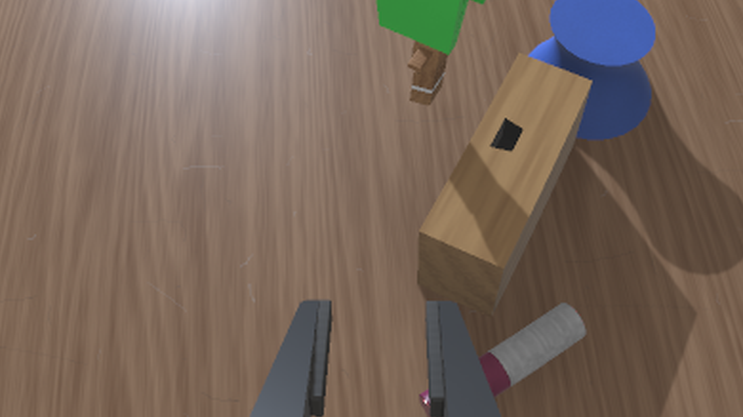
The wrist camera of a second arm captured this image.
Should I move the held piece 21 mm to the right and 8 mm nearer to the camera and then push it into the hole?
No. Tilt the held piece's upper end 5° to the left and 3° nearer to the camera, pivoting on its tip. Then make that move, and slide it straight in.
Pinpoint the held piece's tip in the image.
[426, 93]
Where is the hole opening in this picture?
[507, 136]
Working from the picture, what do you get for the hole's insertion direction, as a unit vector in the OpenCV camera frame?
[0.02, 0.59, 0.81]
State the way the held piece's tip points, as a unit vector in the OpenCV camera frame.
[-0.07, 0.62, 0.78]
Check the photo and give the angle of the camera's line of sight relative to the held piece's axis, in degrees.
41°
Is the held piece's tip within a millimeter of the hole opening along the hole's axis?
no
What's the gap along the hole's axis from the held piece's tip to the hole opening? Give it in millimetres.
4 mm
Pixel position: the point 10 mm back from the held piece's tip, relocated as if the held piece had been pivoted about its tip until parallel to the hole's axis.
[427, 67]
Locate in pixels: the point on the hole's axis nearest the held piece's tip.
[509, 126]
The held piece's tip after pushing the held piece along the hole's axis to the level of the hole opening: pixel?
[426, 103]
